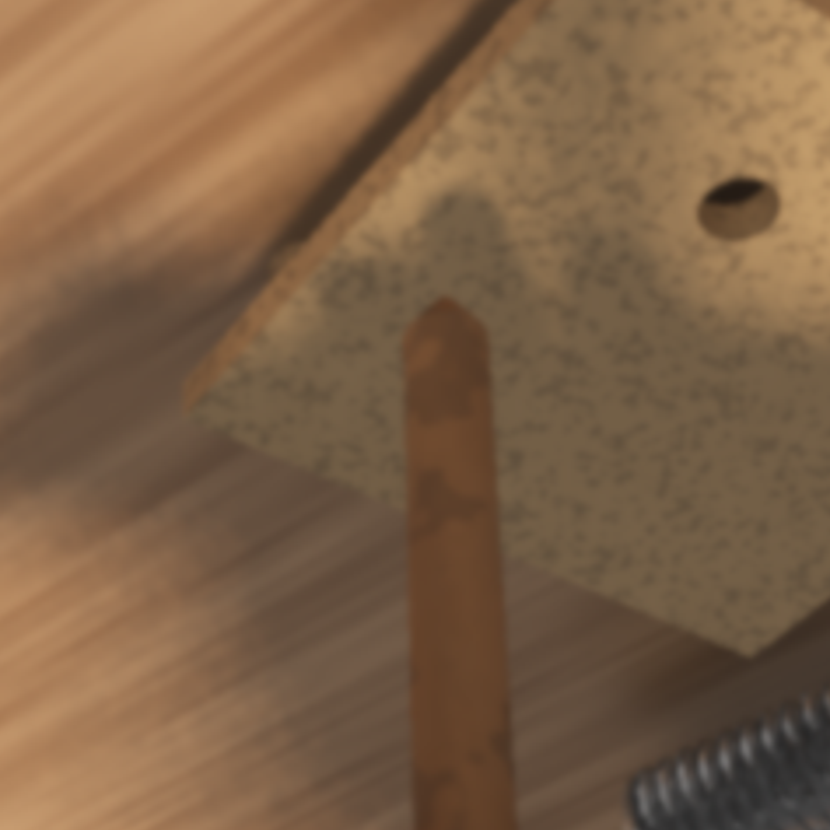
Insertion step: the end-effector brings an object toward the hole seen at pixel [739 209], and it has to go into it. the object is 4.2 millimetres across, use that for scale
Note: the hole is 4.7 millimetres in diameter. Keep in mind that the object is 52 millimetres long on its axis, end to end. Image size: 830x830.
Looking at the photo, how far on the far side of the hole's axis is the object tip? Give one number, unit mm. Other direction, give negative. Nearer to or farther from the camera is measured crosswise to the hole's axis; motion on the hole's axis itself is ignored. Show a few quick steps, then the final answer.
Tip at (444, 303), hole at (739, 209)
Gap along the axis ≈ 10.6 mm
Pushed straight in, it lands at (431, 165)
Its miss has a component of 98.2 px nearer to the camera
Scale that way ≈ 14.1 px/mm
Offset = 98.2 / 14.1 = 7.0 mm
Final answer: -7.0

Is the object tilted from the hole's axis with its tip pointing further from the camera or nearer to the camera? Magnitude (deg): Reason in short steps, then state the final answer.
If it were straight, the object would be seen about 44° from end-on
It's seen about 45° from end-on
Its back end leans 45 - 44 = 1° further from the camera, so its tip points nearer to the camera
Final answer: Nearer, 1°

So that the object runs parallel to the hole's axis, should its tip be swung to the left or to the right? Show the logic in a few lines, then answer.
Tip at (444, 303)
20 mm back along its center line: (457, 631)
If it were straight, that would be at (474, 625)
The difference has a component of 18.4 px to the left
At about 23.23 px/mm, that's 18.4 / 23.23 = 0.8 mm
Its back end leans asin(0.8 / 20) = 2° that way, so its tip points to the right
Final answer: Left

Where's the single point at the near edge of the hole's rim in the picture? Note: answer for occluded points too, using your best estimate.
(736, 177)

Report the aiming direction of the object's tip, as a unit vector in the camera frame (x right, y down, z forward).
[-0.04, -0.75, 0.66]
